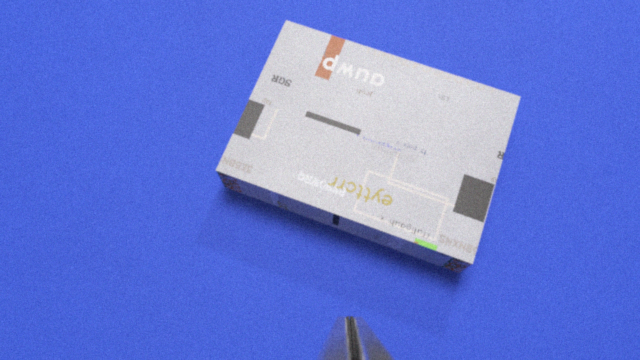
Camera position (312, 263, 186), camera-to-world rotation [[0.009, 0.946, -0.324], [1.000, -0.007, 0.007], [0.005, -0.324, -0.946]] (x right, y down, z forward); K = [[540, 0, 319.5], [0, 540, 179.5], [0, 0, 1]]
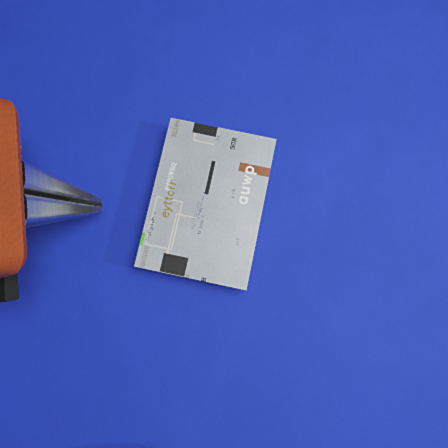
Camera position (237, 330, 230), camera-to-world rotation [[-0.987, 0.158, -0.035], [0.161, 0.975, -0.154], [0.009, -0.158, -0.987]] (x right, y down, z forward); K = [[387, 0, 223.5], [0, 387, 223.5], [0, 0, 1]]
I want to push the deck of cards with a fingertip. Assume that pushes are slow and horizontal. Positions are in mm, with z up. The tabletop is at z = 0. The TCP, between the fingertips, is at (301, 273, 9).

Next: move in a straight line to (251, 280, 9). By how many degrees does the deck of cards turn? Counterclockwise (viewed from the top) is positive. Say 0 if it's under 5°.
0
